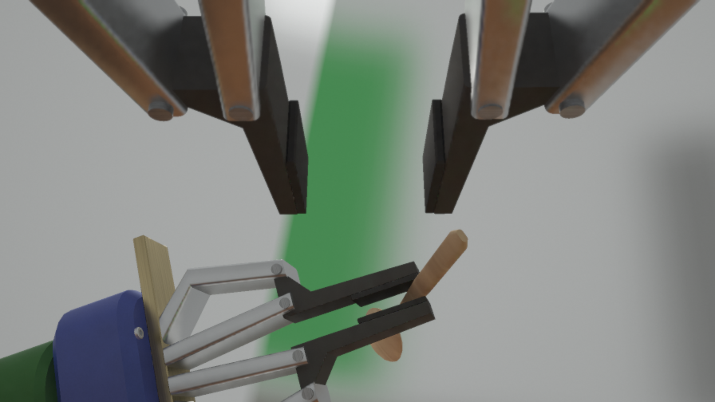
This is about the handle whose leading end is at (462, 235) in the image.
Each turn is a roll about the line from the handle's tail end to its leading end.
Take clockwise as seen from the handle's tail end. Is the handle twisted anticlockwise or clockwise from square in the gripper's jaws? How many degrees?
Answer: Clockwise, 16°
